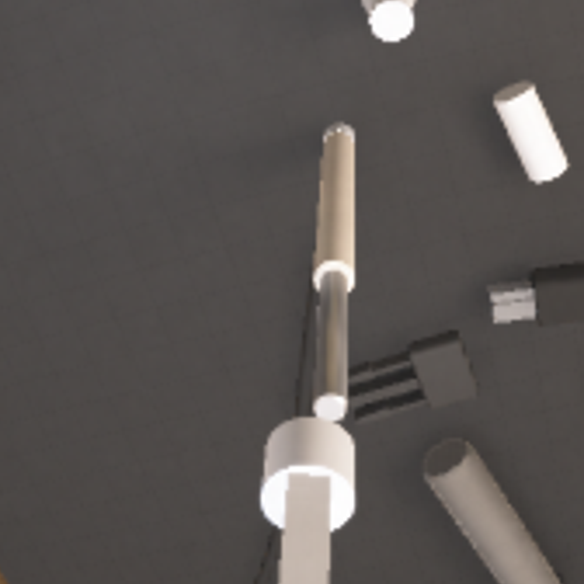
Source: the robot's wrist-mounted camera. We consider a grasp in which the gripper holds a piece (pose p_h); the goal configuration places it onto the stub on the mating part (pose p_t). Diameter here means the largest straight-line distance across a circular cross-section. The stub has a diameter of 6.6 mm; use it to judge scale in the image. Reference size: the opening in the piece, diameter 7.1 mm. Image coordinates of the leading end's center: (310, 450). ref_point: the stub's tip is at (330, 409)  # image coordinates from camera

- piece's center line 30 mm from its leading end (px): (304, 564)
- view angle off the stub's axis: 35°
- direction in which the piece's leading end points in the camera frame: [-0.03, -0.66, 0.75]
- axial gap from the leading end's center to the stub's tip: 11.1 mm
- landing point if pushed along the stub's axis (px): (312, 416)
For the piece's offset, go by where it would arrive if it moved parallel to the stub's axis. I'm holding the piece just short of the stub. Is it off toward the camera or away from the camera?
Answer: It's off away from the camera.
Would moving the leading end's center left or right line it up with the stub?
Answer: right
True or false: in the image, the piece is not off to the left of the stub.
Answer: False
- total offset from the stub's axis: 3.9 mm
